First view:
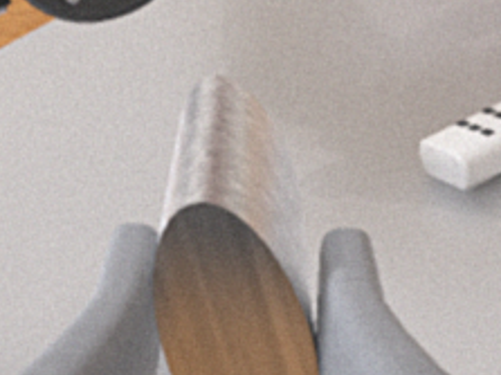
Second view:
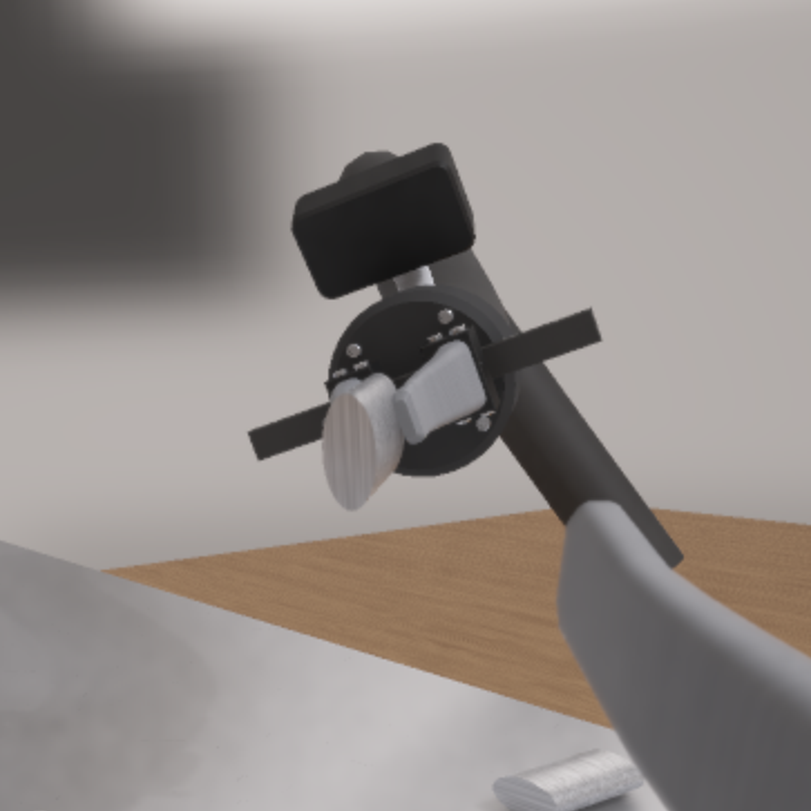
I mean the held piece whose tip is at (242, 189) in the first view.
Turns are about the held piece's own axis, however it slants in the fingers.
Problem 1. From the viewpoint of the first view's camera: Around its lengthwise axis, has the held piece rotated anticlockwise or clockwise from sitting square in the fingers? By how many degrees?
17° anticlockwise

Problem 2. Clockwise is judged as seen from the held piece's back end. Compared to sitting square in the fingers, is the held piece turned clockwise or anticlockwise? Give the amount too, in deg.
17° anticlockwise

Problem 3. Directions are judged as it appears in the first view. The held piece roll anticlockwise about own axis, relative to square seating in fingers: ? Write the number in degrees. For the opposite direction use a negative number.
17

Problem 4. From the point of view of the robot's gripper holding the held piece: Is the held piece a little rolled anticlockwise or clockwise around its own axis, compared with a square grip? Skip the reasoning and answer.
Anticlockwise
